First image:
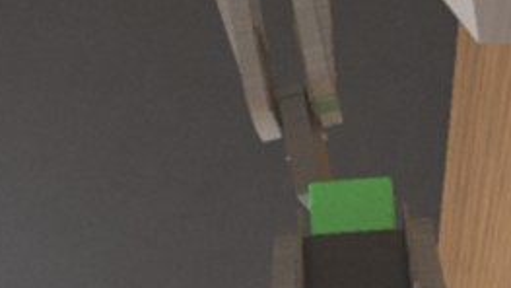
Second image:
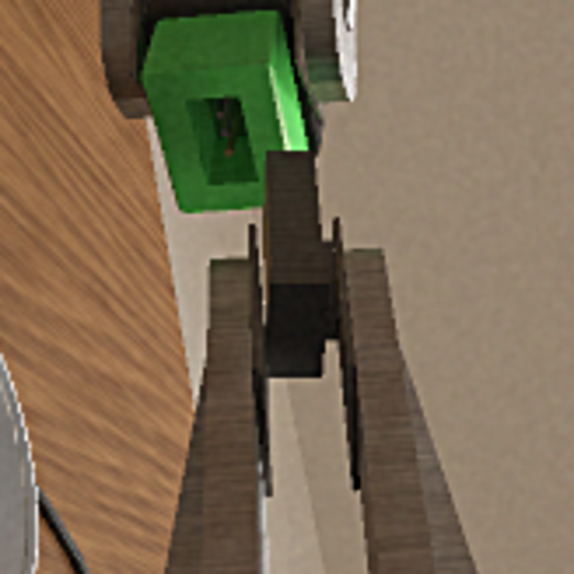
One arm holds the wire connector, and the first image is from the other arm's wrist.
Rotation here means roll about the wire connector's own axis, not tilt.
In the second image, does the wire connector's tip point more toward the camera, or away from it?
Away
